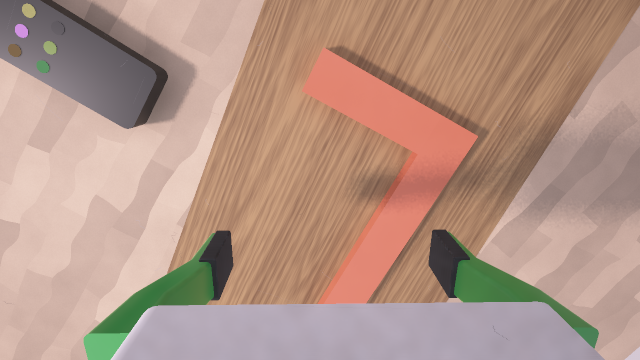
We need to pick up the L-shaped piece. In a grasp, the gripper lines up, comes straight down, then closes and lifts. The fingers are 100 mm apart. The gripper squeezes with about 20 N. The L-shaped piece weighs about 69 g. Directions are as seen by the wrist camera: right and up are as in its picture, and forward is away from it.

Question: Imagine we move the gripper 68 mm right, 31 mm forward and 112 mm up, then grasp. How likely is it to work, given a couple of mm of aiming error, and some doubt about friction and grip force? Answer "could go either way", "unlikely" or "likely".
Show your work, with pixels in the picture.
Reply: Open fingertips: [359, 50] and [525, 51]
Their height above the table: 8 mm
Way in: a finger hits the L-shaped piece at [348, 61].
Answer: unlikely
